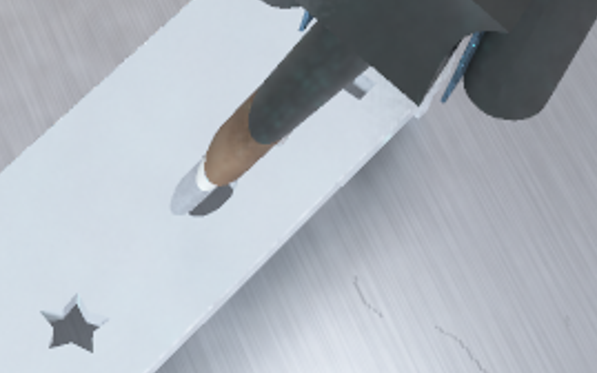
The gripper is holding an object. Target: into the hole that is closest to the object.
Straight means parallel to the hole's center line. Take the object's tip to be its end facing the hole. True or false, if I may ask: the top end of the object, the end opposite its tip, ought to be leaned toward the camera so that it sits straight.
False

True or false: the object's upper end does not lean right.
false

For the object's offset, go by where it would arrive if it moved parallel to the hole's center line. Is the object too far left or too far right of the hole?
left

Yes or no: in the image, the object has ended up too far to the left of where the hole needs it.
Yes

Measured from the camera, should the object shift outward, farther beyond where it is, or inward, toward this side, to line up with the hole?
Outward

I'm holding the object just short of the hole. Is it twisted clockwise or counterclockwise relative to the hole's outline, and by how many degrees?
Counterclockwise, 11 degrees.

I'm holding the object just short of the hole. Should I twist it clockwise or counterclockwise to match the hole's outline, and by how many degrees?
Clockwise, 11 degrees.
